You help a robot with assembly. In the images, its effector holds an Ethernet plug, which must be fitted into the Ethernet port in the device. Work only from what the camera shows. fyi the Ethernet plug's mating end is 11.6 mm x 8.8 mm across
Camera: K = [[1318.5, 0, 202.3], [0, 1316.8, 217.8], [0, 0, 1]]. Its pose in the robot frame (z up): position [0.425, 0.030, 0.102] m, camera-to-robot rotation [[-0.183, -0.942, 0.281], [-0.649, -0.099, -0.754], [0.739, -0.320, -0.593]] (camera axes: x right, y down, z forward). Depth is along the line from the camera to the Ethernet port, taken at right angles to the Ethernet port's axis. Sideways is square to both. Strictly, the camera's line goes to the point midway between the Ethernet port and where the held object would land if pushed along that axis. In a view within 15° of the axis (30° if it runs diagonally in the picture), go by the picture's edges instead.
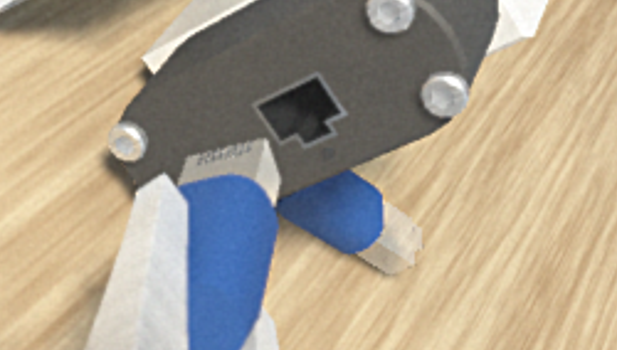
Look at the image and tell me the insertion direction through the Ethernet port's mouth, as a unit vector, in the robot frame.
[0.66, -0.75, 0.00]
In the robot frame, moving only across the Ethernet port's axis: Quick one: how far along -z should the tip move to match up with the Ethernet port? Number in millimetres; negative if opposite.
-0.5
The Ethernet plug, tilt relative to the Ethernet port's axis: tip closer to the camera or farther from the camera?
Farther
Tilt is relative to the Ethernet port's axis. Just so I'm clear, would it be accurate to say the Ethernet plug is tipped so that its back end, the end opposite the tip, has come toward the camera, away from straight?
Yes
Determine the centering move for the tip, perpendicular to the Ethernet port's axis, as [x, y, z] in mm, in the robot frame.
[-2.5, -2.2, 0.5]
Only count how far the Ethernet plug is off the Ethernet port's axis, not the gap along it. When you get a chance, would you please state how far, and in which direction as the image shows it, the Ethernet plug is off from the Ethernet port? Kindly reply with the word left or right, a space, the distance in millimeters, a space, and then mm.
left 3.2 mm
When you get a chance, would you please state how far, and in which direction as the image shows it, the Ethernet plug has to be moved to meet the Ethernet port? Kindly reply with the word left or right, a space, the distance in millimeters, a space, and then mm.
right 3.2 mm
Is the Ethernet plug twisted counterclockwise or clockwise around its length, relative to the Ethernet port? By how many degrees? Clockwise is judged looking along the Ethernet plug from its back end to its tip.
Clockwise, 17°
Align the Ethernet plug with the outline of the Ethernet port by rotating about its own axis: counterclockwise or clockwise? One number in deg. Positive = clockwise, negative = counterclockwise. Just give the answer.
-17
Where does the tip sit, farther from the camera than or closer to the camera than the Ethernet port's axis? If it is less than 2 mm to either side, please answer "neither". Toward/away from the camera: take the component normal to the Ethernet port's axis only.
neither
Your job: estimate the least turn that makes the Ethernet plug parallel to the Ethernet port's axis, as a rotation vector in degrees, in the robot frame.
[-11, -9, -2]
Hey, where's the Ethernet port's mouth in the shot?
(298, 109)
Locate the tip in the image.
(234, 167)
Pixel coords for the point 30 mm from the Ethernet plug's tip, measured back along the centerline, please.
(201, 279)
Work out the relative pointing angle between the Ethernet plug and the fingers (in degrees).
12°
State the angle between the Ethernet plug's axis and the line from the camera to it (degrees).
28°
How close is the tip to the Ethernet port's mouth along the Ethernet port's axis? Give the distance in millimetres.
21.7 mm
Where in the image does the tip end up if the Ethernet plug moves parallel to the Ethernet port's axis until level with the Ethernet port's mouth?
(284, 93)
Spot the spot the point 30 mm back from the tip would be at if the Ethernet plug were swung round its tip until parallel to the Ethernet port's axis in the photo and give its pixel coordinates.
(148, 293)
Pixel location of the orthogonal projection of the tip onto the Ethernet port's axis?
(250, 184)
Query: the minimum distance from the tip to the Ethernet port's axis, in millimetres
3.3 mm
